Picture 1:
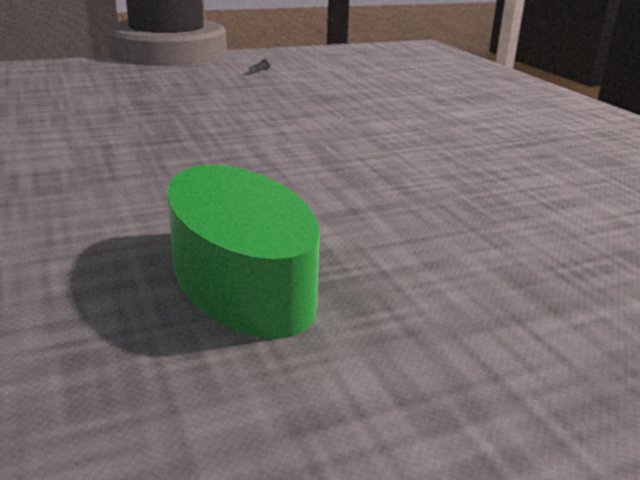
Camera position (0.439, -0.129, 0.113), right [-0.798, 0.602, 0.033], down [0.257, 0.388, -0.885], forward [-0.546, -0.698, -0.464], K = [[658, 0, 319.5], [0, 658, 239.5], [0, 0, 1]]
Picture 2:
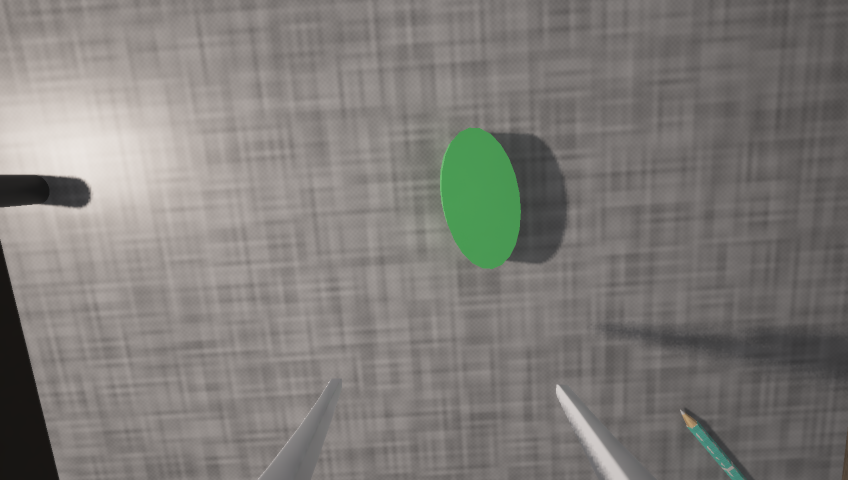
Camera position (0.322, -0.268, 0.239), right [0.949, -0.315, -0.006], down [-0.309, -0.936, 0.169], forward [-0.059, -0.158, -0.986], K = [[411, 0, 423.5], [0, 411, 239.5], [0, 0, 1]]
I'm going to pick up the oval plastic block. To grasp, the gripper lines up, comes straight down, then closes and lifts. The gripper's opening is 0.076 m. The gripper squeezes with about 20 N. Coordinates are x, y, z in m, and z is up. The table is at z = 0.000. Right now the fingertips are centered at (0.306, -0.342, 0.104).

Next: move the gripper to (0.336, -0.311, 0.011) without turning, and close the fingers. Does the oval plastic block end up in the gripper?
Yes.

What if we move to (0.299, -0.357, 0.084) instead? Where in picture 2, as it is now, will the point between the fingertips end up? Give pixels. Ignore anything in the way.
(441, 396)

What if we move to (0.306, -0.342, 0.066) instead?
(444, 341)

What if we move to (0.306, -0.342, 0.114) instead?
(450, 401)
